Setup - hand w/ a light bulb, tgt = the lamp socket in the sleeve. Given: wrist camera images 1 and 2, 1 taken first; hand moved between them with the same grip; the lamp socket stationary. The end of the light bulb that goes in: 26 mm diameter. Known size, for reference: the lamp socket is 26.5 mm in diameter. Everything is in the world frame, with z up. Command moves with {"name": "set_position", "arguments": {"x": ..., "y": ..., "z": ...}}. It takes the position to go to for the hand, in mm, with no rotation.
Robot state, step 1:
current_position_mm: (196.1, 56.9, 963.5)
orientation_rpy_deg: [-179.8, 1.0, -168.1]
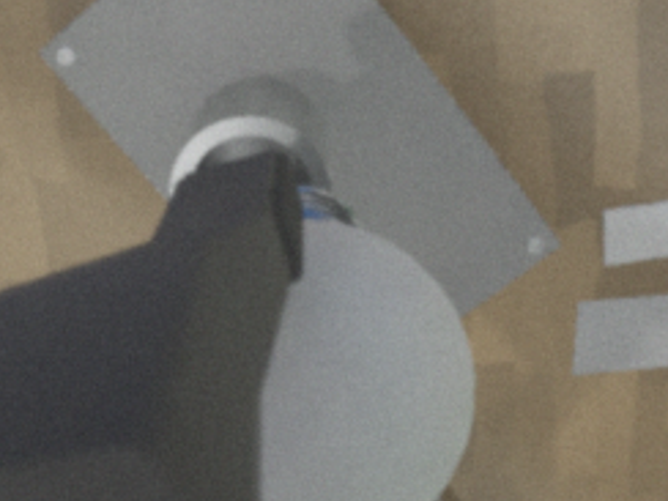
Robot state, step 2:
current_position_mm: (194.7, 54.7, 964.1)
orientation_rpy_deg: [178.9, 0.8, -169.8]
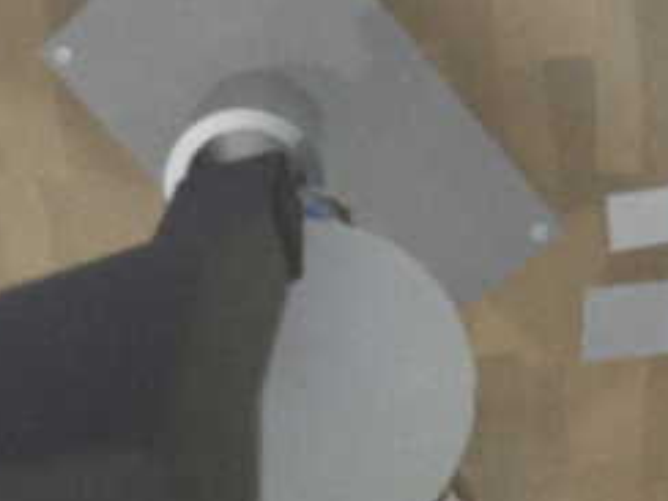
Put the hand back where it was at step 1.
{"name": "set_position", "arguments": {"x": 196.1, "y": 56.9, "z": 963.5}}
